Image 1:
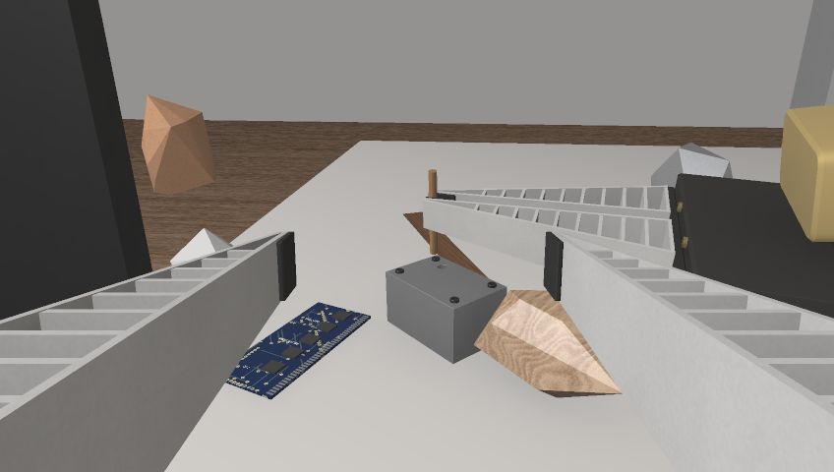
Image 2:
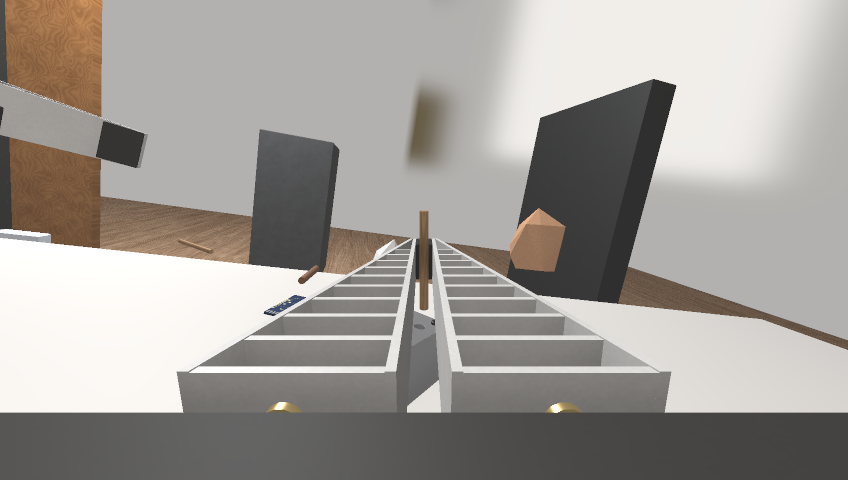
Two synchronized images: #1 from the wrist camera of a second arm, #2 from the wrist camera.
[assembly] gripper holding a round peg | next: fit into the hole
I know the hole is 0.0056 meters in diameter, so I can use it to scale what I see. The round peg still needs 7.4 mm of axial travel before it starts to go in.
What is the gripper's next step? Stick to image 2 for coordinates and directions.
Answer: Swing the round peg's rear end 9 degrees to the right and 3 degrees further from the camera, pivoting on its bottom. Move the round peg 0.5 mm to the left and 5.2 mm nearer to the camera. Then guide it straight in.
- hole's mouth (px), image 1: (442, 266)
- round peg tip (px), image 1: (433, 252)
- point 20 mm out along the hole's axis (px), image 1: (442, 232)
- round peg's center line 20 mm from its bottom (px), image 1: (433, 220)
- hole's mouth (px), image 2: (419, 326)
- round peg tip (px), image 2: (423, 308)
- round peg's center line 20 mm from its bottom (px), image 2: (423, 270)
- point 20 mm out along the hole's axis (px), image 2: (426, 287)
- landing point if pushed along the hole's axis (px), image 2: (421, 322)
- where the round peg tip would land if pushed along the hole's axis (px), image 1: (433, 264)
